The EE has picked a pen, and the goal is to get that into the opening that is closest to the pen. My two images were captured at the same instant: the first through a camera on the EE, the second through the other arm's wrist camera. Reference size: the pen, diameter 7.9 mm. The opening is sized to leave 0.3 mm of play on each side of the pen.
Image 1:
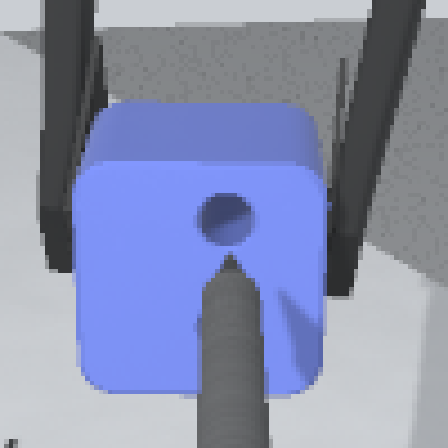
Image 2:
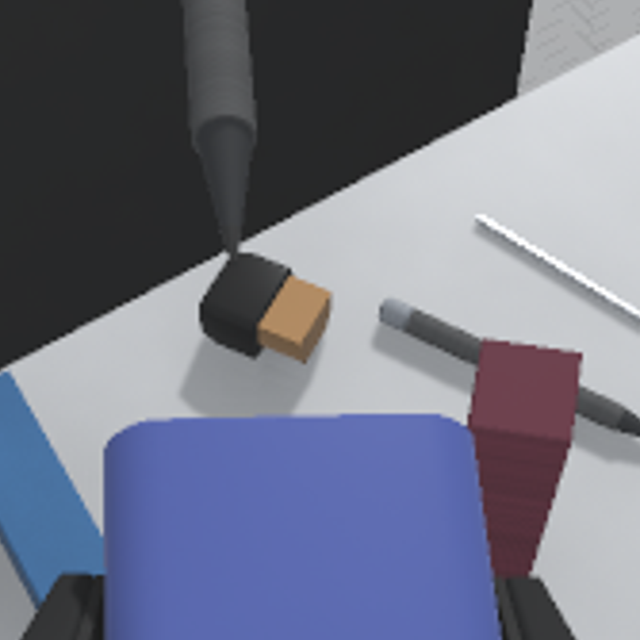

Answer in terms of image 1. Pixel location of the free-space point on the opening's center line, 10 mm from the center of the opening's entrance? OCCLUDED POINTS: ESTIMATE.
[225, 243]

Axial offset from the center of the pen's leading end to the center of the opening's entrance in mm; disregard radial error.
24.4 mm

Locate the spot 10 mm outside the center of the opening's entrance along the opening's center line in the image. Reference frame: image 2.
[245, 383]

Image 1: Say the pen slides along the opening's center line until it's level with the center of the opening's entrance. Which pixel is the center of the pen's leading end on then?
[231, 201]

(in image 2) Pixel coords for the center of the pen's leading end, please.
[233, 263]

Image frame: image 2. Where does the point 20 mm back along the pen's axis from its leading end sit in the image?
[223, 129]

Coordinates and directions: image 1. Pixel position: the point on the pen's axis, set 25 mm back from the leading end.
[231, 316]

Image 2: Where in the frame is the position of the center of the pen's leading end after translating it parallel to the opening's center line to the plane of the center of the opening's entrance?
[244, 443]

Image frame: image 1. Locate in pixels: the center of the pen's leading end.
[230, 254]

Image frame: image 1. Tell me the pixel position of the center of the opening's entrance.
[226, 221]

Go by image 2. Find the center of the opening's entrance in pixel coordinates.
[250, 459]

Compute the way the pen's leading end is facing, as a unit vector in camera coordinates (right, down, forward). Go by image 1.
[-0.03, -0.44, 0.90]

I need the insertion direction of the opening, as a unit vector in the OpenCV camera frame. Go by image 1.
[-0.01, -0.46, 0.89]

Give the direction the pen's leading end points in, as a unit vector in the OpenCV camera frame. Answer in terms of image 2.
[0.08, 0.91, -0.41]

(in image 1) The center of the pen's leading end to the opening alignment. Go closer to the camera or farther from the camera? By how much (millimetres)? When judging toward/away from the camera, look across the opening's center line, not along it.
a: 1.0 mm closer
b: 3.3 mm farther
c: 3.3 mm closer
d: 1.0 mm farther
b

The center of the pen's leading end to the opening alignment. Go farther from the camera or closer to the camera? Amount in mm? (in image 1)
3.3 mm farther
